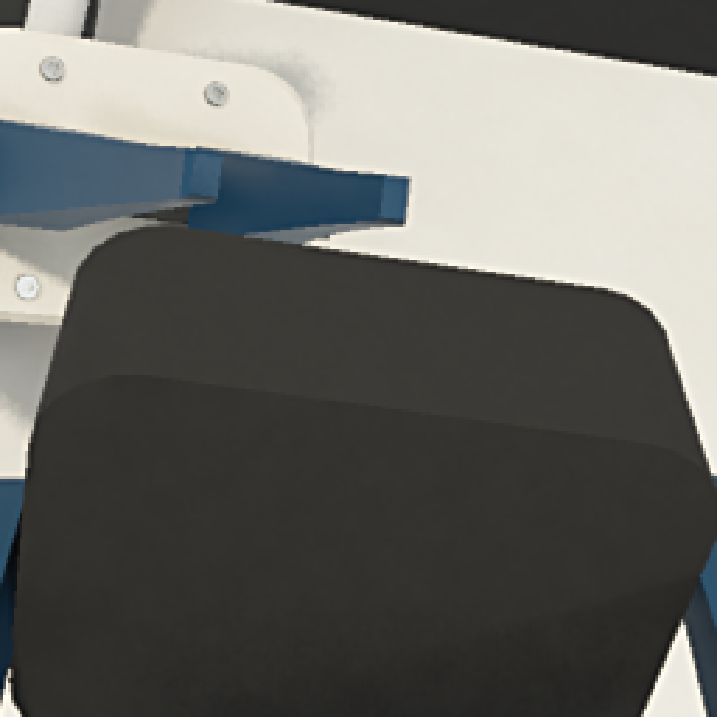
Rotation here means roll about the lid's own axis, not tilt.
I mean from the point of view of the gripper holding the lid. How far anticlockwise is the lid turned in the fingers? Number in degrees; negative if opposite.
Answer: -10
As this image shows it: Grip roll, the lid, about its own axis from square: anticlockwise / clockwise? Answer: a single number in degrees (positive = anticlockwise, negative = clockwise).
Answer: -10
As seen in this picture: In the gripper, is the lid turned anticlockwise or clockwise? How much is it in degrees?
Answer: clockwise, 10°
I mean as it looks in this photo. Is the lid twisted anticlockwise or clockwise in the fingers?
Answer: clockwise
